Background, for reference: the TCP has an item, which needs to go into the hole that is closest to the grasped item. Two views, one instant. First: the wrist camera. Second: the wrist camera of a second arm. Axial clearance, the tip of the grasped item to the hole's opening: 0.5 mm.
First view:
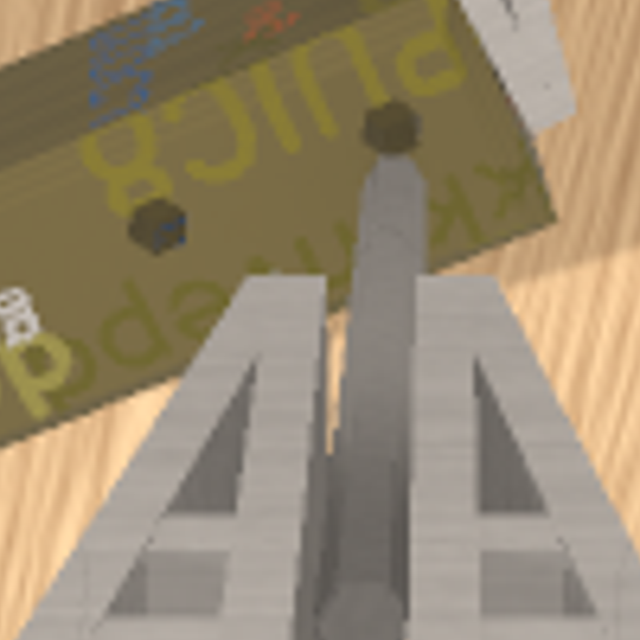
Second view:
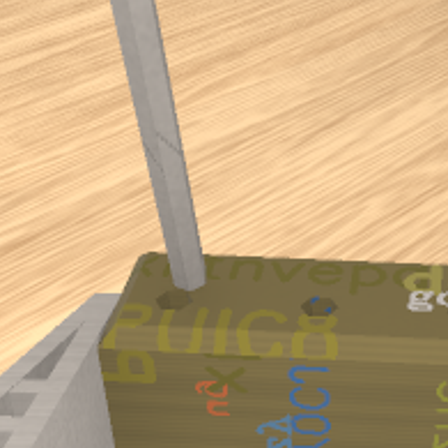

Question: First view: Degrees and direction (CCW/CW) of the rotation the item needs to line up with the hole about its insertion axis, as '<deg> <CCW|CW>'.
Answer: 23 CCW

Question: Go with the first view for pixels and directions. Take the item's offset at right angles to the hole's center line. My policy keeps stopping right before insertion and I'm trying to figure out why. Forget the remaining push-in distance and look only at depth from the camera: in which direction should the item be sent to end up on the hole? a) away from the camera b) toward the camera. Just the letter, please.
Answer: b

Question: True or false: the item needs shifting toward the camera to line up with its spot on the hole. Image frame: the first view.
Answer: True

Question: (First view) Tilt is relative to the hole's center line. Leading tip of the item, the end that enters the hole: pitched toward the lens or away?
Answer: Away

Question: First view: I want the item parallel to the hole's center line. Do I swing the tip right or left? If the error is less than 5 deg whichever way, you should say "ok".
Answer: ok

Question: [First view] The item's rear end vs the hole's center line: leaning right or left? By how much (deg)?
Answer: left, 3 deg
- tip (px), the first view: [395, 183]
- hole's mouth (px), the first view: [392, 129]
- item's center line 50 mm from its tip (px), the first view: [376, 437]
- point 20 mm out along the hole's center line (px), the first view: [421, 282]
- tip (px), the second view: [190, 279]
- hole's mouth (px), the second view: [174, 300]
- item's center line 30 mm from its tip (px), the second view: [141, 41]
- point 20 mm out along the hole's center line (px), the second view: [151, 125]
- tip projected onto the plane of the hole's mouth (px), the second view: [191, 284]
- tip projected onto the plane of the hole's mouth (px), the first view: [394, 179]

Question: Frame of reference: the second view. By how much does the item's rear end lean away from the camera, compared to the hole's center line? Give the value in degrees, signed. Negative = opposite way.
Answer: -14
